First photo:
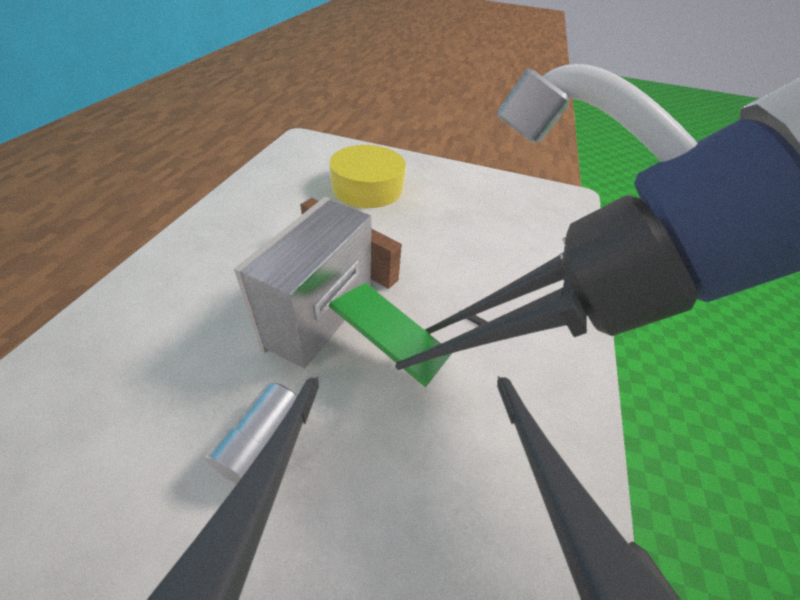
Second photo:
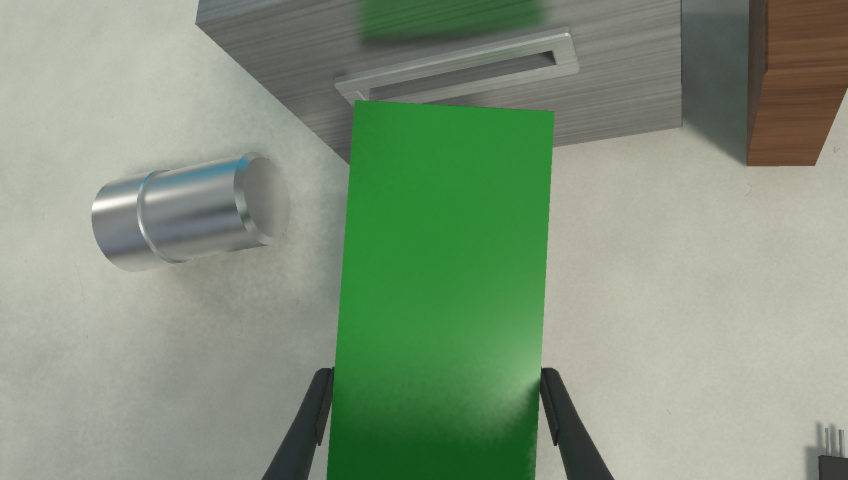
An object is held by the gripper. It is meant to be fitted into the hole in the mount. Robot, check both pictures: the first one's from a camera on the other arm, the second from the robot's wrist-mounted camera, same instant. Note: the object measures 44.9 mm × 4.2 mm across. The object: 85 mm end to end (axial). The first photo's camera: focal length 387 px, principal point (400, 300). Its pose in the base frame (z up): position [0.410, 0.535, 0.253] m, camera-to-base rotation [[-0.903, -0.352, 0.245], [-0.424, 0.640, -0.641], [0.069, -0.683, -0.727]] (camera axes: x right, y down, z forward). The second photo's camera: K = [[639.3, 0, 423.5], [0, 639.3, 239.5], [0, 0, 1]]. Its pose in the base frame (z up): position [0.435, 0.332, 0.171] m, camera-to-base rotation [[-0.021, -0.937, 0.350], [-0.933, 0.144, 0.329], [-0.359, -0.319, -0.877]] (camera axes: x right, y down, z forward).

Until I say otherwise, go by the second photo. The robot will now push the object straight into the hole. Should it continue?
No. Tilt the object's tail end 4° to the right and 16° nearer to the camera, pivoting on its tip. Twist it 20° anticlockwise, as seen from its tail end. Then slide it straight in.
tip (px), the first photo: (347, 293)
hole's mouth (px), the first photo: (338, 289)
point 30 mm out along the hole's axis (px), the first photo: (374, 305)
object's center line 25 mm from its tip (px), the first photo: (374, 314)
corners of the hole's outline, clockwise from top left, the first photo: (355, 268), (355, 273), (320, 312), (319, 307)
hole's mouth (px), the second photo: (453, 79)
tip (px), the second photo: (453, 107)
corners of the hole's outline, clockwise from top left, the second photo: (358, 91), (551, 51), (556, 66), (368, 103)
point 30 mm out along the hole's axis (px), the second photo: (453, 198)
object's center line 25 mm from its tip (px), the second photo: (447, 216)
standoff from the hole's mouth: 8 mm
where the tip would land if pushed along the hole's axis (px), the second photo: (453, 79)
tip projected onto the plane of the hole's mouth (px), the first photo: (339, 289)
